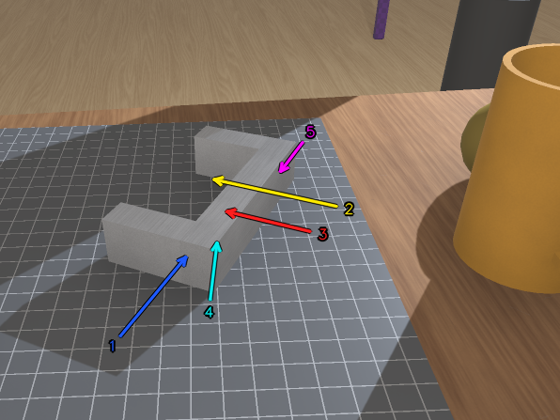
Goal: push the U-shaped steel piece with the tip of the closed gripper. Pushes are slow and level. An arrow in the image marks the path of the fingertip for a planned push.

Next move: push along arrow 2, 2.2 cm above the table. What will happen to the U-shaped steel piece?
It slides, and turns counterclockwise by about 20° (seen from above).
